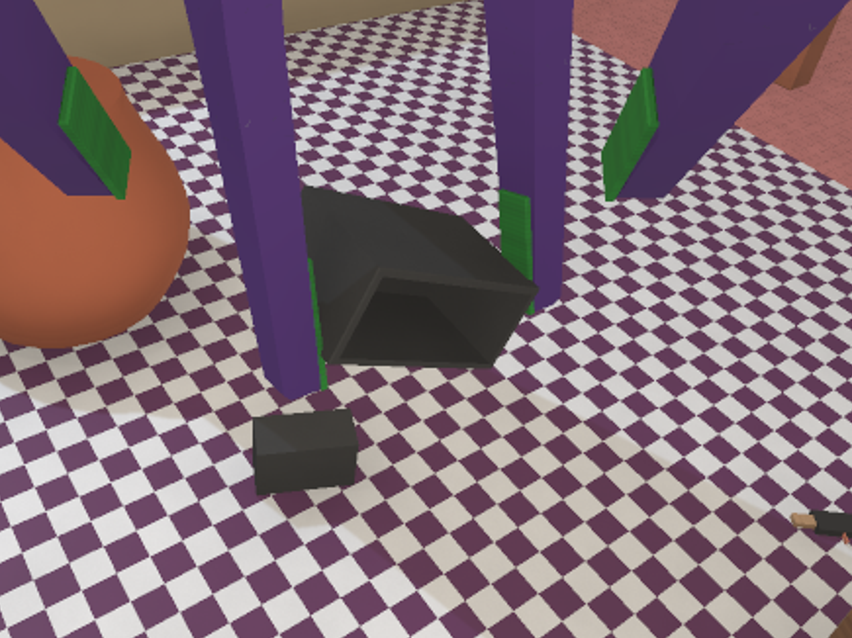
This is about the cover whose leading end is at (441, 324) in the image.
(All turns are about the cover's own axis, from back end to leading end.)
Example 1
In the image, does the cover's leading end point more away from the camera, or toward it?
toward
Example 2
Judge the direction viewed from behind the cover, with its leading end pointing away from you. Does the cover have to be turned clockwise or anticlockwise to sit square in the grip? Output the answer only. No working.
clockwise
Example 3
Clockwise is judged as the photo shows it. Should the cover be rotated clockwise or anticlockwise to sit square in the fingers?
anticlockwise
